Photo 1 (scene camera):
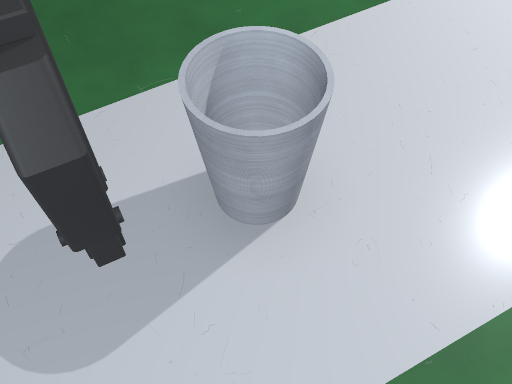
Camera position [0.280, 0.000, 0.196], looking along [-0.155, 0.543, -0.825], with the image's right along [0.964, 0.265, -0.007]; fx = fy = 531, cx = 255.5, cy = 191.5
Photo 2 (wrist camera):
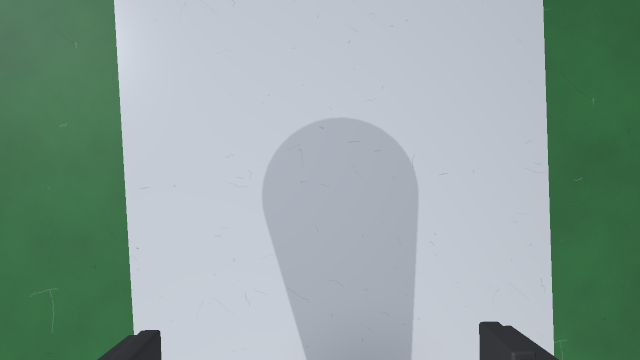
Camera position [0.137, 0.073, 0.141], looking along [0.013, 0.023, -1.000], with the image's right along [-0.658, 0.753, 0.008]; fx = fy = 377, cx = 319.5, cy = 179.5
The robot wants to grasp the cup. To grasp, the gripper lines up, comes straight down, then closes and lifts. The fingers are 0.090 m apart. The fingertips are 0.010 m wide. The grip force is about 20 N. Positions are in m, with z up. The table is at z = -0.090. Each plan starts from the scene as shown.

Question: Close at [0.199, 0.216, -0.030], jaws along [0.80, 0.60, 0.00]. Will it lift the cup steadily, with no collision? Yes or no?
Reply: No

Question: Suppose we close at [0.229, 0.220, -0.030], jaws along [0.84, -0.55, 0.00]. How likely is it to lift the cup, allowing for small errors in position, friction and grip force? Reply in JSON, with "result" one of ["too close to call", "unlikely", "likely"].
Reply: {"result": "unlikely"}

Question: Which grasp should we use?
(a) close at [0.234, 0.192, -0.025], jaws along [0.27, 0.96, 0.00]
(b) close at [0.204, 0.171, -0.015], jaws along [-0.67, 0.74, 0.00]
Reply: (a)
